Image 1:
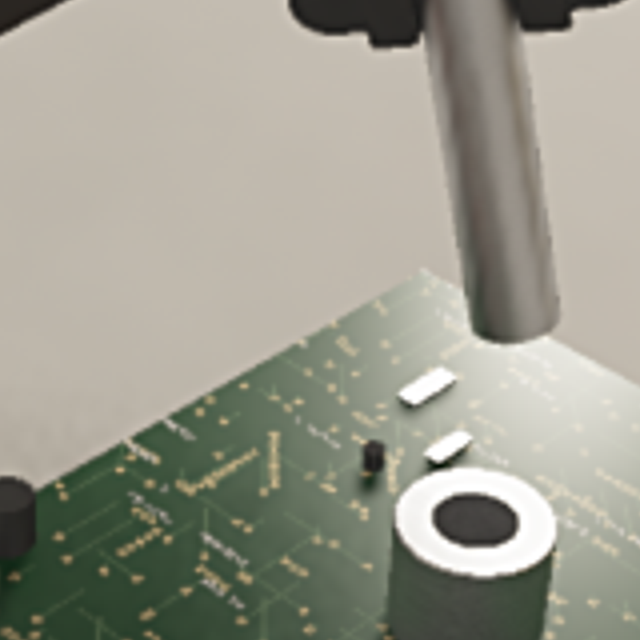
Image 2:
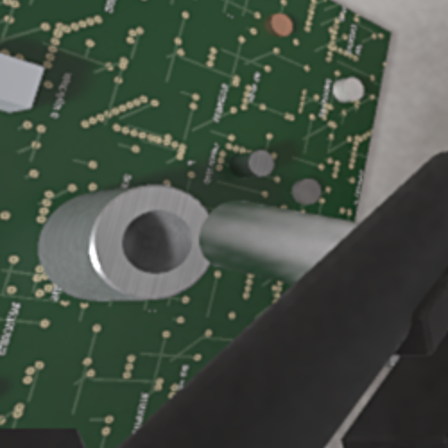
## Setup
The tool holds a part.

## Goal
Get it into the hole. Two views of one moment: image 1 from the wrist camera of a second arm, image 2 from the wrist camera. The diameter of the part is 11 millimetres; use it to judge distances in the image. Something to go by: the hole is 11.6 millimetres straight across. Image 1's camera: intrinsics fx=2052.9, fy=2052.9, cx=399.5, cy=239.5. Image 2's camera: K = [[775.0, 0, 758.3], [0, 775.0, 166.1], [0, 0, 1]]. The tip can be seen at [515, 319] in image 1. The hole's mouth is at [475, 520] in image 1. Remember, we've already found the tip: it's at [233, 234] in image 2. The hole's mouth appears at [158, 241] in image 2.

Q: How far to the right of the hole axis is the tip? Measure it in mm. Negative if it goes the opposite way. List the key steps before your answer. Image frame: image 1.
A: Tip at [515, 319], hole at [475, 520]
Gap along the axis ≈ 27.8 mm
Pushed straight in, it lands at [494, 499]
Its miss has a component of 15.9 px right
Scale that way ≈ 7.97 px/mm
Offset = 15.9 / 7.97 = 2.0 mm
=> 2.0
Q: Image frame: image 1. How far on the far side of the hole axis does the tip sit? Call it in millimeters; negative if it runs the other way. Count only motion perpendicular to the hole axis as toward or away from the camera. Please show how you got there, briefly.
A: Image 1: tip at [515, 319], hole at [475, 520]
Image 2: tip at [233, 234], hole at [158, 241]
Let g be the gap along the axis, d the offset away from image 1's camera, and s the offset to the right in image 1
s ≈ 2.0 mm
In image 1 it looks 24.2 mm out along the axis: 0.77 g + 0.64 d = 24.2
In image 2 it looks 9.6 mm out along the axis: 0.49 g - 0.82 d - 0.3 s = 9.6
Solving: g = 27.9 mm, d = 4.2 mm
=> 4.2
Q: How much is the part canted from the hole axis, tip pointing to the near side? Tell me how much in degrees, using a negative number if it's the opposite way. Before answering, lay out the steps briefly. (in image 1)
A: If it were straight, the part would be seen about 56° from end-on
It's seen about 57° from end-on
Its rear end leans 57 - 56 = 1° to the far side, so its tip points to the near side
=> 1
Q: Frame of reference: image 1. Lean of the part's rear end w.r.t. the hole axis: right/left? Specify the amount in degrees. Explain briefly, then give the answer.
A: Tip at [515, 319]
30 mm back along its center line: [482, 96]
If it were straight, that would be at [540, 97]
The difference has a component of 58.6 px left
At about 8.96 px/mm, that's 58.6 / 8.96 = 6.5 mm
Its rear end leans asin(6.5 / 30) = 13° that way, so its tip points right
=> 13° left
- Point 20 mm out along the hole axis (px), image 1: [490, 391]
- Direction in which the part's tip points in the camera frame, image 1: [0.15, 0.85, 0.51]
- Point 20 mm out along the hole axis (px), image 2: [231, 236]
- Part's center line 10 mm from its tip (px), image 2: [279, 244]
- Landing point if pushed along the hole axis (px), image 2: [128, 241]
